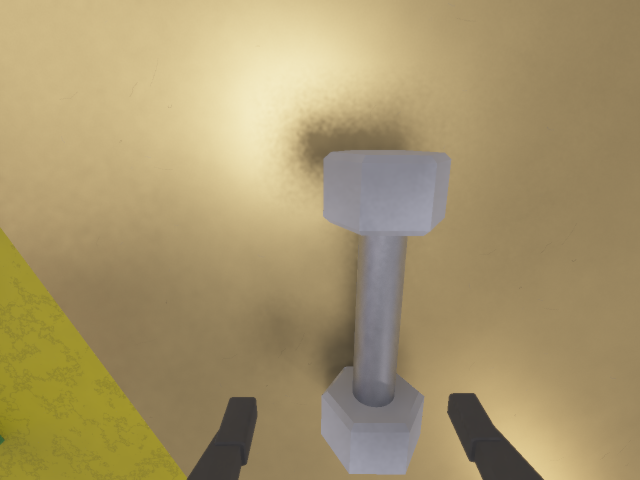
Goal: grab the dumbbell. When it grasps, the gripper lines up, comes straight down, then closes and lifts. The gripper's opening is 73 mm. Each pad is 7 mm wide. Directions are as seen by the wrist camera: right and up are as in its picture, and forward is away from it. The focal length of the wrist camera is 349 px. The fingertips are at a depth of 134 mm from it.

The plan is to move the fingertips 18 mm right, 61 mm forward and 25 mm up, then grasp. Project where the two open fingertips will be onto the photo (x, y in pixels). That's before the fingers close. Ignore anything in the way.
(308, 309) and (439, 306)

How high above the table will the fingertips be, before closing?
17 mm

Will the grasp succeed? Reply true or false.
true

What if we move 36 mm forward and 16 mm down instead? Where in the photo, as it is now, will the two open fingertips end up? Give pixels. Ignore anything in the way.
(270, 404) and (420, 401)
